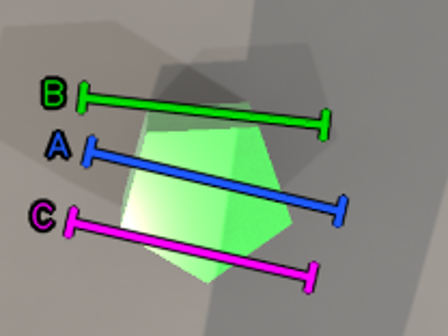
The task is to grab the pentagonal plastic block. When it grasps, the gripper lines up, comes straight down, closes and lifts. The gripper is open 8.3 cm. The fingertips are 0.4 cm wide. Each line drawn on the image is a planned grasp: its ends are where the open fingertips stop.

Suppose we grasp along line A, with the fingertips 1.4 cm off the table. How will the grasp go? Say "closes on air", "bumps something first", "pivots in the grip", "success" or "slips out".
success
